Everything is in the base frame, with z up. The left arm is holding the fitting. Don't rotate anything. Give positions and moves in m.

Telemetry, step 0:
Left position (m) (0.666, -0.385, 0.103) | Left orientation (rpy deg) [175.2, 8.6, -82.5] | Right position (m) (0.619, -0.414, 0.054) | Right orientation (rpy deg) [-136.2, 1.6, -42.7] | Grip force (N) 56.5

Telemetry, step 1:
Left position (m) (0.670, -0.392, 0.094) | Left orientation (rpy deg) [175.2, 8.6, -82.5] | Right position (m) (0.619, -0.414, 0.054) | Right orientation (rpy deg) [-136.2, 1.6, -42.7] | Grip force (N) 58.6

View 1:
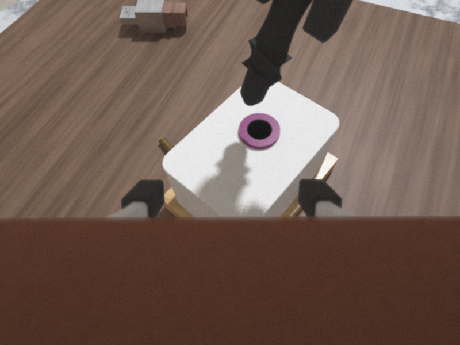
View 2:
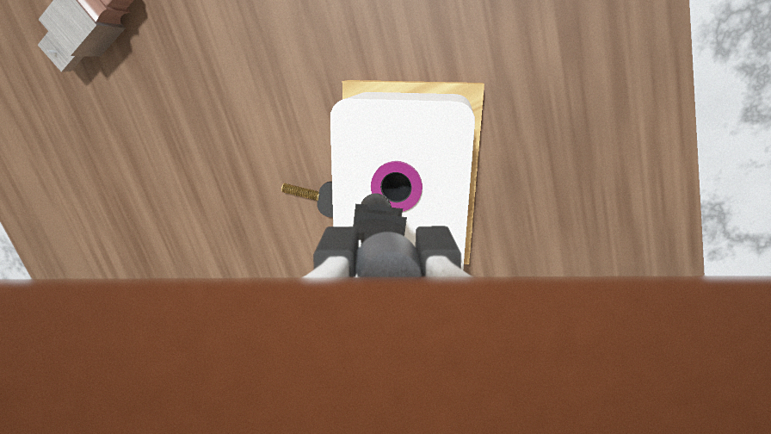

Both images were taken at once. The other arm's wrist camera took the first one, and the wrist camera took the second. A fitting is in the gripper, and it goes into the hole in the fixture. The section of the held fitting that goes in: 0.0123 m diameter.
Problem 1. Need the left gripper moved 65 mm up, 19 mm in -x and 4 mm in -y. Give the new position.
(0.651, -0.396, 0.159)
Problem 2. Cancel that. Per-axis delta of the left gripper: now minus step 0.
(0.004, -0.007, -0.009)
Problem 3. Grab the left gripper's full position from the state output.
(0.670, -0.392, 0.094)
